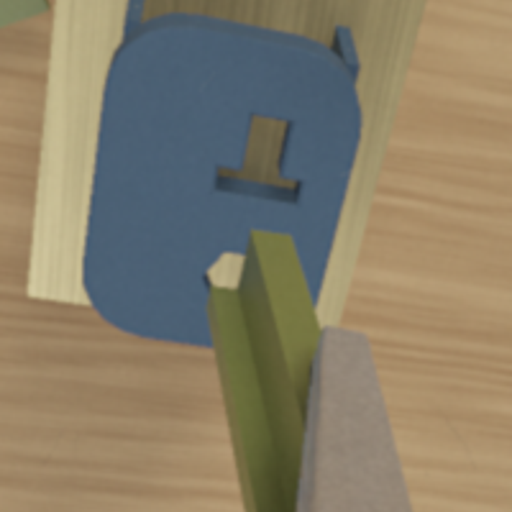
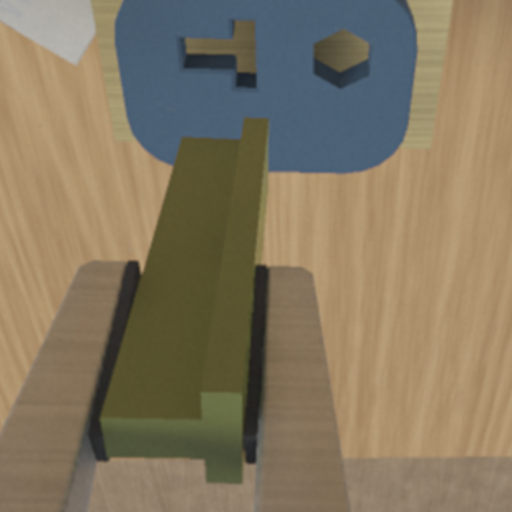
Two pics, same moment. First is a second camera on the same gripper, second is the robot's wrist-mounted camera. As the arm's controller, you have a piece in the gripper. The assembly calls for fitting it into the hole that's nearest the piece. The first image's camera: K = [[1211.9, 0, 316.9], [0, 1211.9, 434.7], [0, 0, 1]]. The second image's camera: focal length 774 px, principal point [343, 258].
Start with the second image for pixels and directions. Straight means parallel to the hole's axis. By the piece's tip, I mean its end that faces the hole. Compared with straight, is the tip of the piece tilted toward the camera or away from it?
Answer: The tip is tilted 6° away from the camera.

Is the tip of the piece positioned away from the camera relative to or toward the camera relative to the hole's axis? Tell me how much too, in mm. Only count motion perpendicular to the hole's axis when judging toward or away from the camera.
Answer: 0 mm

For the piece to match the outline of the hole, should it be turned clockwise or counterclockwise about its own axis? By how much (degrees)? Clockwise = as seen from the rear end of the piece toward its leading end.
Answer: 1° counterclockwise
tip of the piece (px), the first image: [260, 273]
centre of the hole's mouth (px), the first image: [263, 160]
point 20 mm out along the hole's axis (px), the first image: [267, 207]
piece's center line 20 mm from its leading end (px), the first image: [278, 338]
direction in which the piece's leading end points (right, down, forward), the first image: [-0.17, -0.61, 0.78]
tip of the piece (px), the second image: [225, 155]
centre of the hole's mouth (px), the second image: [218, 55]
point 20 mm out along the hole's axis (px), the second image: [209, 104]
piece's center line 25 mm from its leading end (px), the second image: [211, 230]
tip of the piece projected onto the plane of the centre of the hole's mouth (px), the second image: [239, 60]
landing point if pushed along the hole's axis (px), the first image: [254, 181]
